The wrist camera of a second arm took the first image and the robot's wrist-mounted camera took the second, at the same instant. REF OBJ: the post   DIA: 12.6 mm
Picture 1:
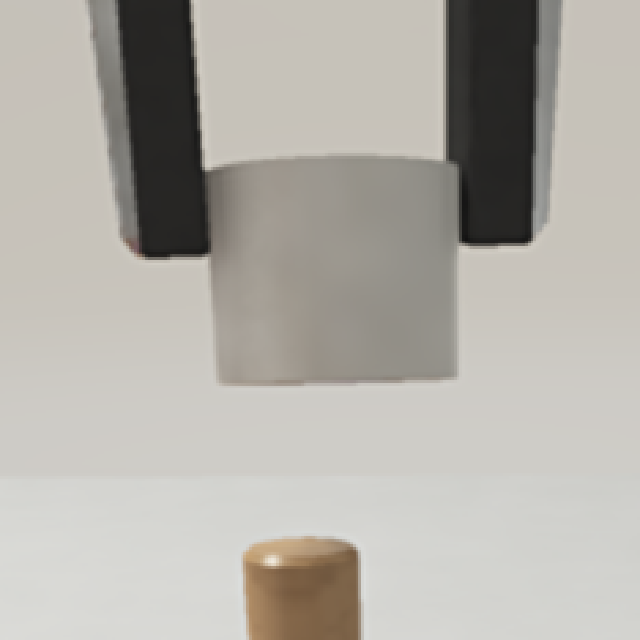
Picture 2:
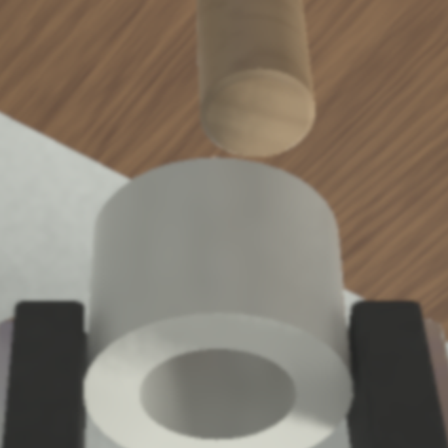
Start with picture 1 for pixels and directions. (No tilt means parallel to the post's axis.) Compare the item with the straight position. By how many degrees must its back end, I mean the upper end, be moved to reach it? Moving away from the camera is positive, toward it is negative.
-4°

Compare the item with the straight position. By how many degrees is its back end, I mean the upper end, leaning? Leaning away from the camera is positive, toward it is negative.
+4°

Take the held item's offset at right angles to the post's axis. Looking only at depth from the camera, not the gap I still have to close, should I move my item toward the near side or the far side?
Toward the near side.

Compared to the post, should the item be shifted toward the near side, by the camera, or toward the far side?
Toward the near side, 3.6 mm.

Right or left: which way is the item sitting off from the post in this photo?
right
